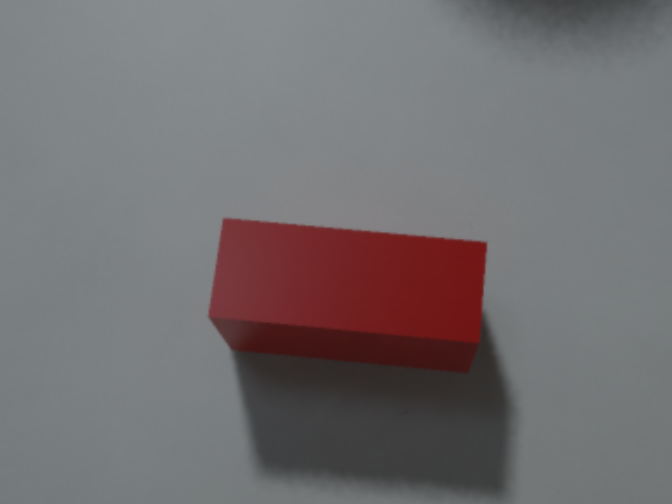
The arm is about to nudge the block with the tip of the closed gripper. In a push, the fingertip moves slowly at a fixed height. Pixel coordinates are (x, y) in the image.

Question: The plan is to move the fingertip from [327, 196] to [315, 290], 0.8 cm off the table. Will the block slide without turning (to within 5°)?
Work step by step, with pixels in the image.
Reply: In the image, it goes mostly down.
The center of mass is at [351, 299]. Projected to the push's height, it's at [352, 308].
The push's line passes left of the center of mass.
Pushing down, left of the center of mass, turns it counterclockwise.
Answer: No.
